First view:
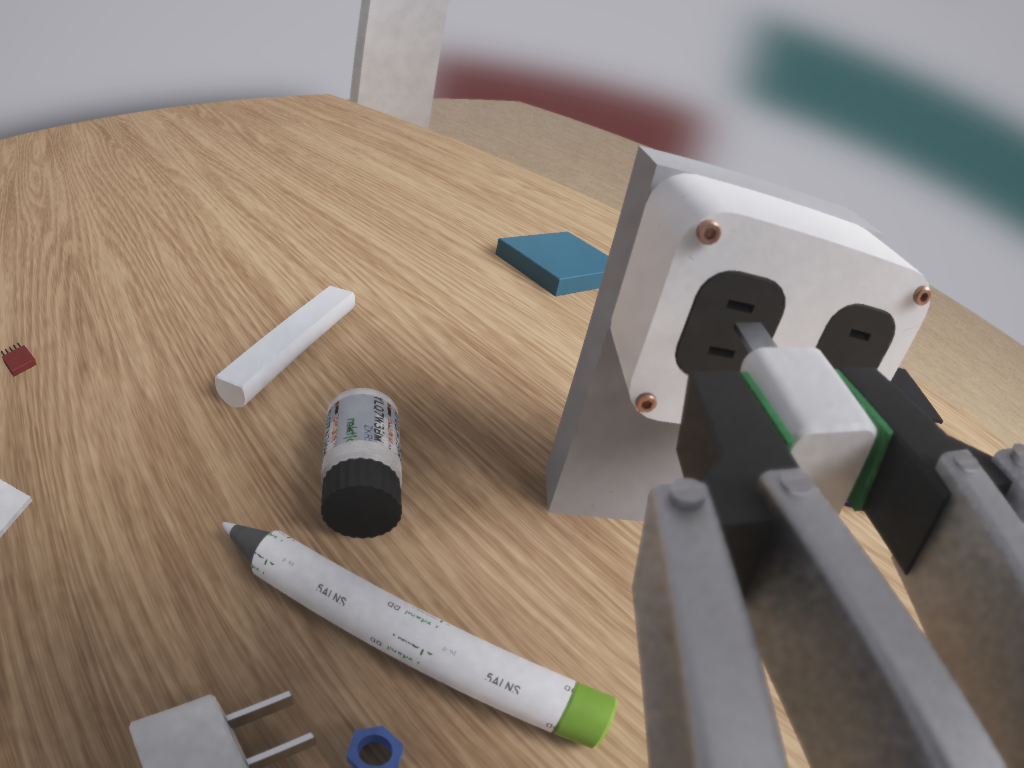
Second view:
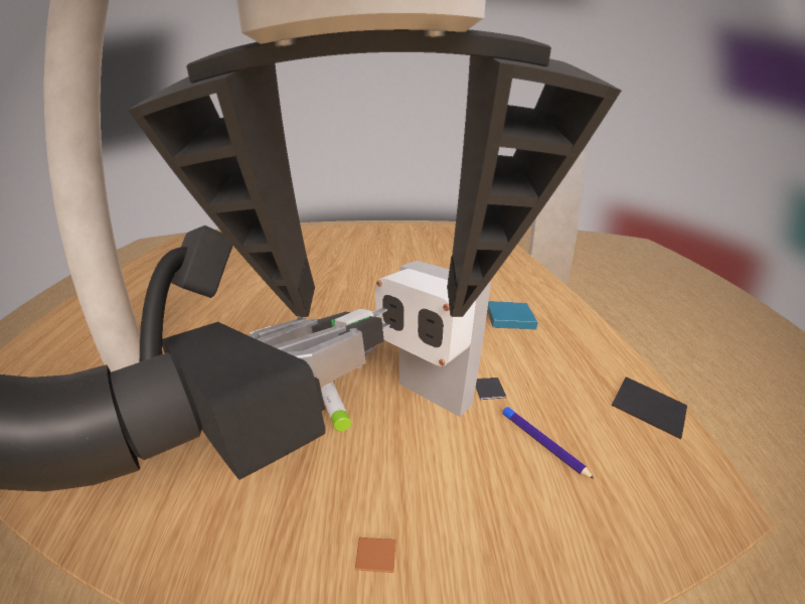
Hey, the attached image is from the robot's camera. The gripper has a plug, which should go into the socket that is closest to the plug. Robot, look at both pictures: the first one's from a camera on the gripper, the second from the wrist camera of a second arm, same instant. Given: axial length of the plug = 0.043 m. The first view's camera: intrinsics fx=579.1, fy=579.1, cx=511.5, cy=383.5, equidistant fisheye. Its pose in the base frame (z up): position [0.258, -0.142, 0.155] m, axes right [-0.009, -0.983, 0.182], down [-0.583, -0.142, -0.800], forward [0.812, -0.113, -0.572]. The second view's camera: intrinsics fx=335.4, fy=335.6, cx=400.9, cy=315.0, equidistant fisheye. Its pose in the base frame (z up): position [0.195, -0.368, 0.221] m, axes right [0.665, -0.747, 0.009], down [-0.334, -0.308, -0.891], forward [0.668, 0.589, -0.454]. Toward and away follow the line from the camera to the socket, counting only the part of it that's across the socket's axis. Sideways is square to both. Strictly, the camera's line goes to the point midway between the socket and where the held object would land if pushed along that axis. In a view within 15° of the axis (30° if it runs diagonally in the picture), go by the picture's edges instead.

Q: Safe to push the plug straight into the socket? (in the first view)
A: Not yet. Twist the plug 12° clockwise, as seen from its rear end. Then slide it straight in.
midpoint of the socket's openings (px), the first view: (730, 330)
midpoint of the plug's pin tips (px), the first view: (741, 349)
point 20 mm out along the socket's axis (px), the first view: (760, 379)
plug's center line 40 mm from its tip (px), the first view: (811, 474)
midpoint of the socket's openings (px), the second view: (392, 313)
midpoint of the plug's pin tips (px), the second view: (386, 316)
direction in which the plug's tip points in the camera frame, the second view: [0.66, -0.33, 0.67]
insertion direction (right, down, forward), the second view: [0.66, -0.33, 0.67]
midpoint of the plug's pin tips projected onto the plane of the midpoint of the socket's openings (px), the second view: (392, 313)
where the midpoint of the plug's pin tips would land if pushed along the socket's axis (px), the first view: (730, 331)
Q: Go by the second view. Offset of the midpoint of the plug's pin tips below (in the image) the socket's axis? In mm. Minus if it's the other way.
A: 0
